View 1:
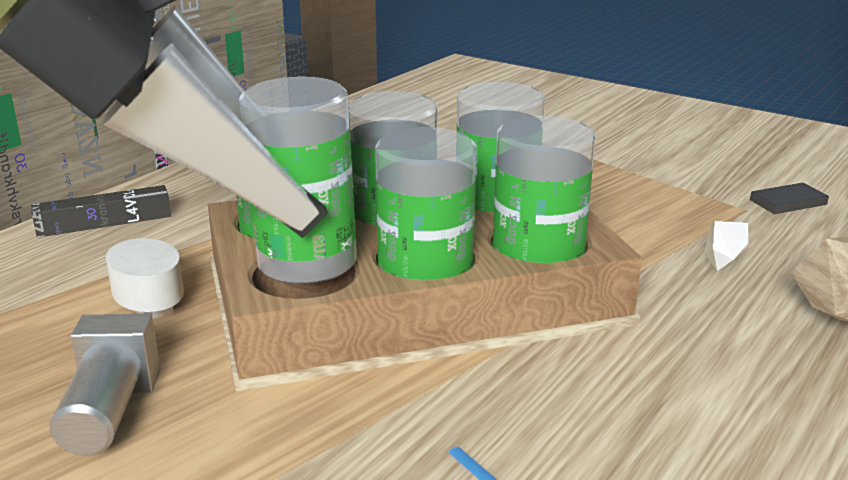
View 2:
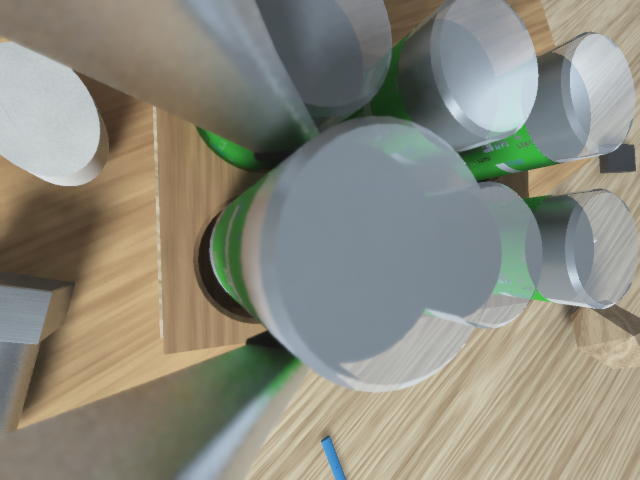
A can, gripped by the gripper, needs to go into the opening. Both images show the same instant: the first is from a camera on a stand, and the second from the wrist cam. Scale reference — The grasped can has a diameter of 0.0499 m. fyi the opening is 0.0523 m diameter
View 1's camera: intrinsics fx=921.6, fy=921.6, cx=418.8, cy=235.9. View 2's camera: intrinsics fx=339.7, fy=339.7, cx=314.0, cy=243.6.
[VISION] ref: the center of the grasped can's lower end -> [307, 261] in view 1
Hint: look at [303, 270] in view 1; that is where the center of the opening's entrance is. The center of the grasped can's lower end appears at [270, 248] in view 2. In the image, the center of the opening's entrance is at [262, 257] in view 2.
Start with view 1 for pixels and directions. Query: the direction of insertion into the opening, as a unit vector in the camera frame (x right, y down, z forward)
[0.00, 0.90, 0.44]

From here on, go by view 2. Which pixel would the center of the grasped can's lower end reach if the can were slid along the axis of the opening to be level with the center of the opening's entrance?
[268, 248]

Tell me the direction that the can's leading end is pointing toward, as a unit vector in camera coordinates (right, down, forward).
[-0.38, 0.00, 0.93]

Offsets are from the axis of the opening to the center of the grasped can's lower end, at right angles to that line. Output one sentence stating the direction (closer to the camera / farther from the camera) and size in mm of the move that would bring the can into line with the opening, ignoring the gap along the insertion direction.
Move it 2 mm closer to the camera.

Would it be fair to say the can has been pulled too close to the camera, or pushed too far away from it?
pushed

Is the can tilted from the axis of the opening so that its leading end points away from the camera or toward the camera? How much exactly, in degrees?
1° away

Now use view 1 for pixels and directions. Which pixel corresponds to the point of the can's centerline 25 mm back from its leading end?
[303, 217]

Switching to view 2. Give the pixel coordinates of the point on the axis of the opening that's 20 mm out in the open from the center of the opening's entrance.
[276, 259]

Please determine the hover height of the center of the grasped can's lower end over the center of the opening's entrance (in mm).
3

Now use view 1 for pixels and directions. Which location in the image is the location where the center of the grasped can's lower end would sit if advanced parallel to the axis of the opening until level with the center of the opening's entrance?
[308, 266]

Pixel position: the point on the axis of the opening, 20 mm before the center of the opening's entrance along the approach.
[301, 235]

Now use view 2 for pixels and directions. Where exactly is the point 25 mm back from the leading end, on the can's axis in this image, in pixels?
[288, 249]

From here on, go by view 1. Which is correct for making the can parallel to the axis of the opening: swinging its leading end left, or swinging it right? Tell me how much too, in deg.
1° left

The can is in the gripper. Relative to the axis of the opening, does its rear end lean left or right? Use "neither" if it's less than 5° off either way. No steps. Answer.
neither
